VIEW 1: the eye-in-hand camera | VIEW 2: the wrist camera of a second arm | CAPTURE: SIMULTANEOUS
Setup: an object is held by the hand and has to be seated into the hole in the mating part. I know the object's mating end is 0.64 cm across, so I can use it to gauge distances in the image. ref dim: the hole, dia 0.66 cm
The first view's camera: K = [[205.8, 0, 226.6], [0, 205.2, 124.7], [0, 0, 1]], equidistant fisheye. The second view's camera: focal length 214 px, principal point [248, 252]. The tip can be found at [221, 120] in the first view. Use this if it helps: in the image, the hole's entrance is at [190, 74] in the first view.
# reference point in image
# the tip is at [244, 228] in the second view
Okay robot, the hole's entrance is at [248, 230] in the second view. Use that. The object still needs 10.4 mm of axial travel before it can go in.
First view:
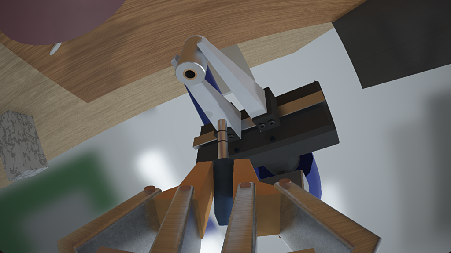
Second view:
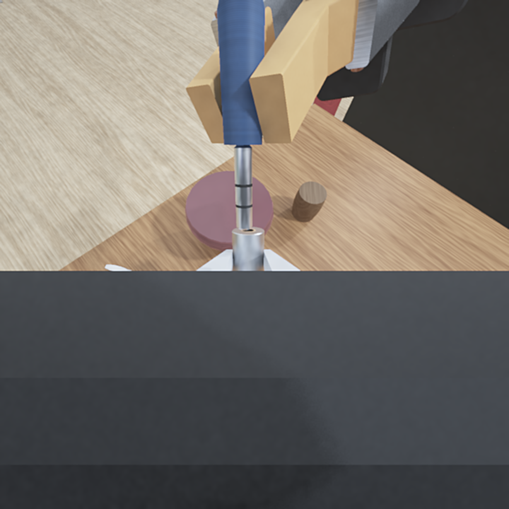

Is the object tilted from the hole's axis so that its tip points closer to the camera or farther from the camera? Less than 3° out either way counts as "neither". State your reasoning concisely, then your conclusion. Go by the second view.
Tip at [244, 228]
50 mm back along its center line: [241, 68]
If it were straight, that would be at [243, 76]
The difference has a component of 9.3 px closer to the camera
At about 1.44 px/mm, that's 9.3 / 1.44 = 6.5 mm
Its rear end leans asin(6.5 / 50) = 7° that way, so its tip points farther from the camera
Final answer: Farther
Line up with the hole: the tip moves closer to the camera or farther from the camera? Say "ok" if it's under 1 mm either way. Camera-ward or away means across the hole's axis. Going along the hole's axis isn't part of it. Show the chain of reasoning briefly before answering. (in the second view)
The second view: tip at [244, 228], hole at [248, 230]
The first view: tip at [221, 120], hole at [190, 74]
Let g be the gap along the axis, d the offset away from the second view's camera, and s the offset to the right in the second view
s ≈ -1.9 mm
In the second view it looks 0.8 mm out along the axis: 0.97 g + 0.25 d = 0.8
In the first view it looks 27.9 mm across the axis (right is positive): -0.78 d + 0.63 s = 27.9
Solving: g = 10.4 mm, d = -37.3 mm
Final answer: Farther
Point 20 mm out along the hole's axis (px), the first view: [184, 97]
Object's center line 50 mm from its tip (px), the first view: [224, 193]
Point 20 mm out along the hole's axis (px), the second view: [248, 194]
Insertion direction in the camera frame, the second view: [0.00, 0.94, 0.35]
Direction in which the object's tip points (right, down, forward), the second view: [0.01, 0.89, 0.46]
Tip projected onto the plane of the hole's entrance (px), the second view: [244, 252]
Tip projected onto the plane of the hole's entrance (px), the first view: [222, 109]
